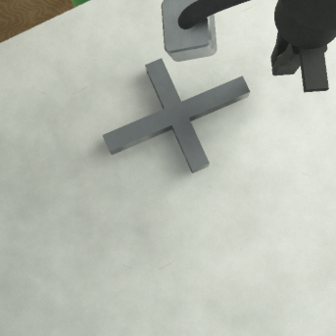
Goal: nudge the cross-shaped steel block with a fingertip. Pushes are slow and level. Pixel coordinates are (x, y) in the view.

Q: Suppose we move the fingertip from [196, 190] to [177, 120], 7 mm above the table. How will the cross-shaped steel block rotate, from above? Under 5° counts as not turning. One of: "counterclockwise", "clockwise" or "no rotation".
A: no rotation
